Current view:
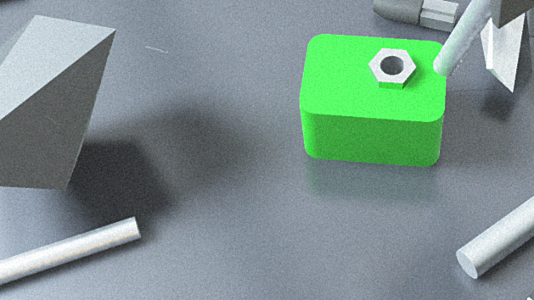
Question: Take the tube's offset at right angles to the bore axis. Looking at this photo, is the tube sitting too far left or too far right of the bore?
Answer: It's sitting too far right.
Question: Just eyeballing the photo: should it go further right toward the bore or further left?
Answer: It should go further left.
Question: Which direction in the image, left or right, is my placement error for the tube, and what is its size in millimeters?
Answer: Right, 19.5 mm
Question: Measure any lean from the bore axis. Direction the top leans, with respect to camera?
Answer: Toward the camera.
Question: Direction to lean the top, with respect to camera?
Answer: Away from the camera.
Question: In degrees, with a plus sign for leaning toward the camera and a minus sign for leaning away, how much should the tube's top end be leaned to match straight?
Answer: -3°
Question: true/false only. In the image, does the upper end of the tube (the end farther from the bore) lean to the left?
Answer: false
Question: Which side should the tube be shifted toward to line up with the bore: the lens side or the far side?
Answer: the far side
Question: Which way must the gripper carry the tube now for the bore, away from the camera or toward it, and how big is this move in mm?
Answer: Away from the camera, 6.0 mm.
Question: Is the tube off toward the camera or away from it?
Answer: toward
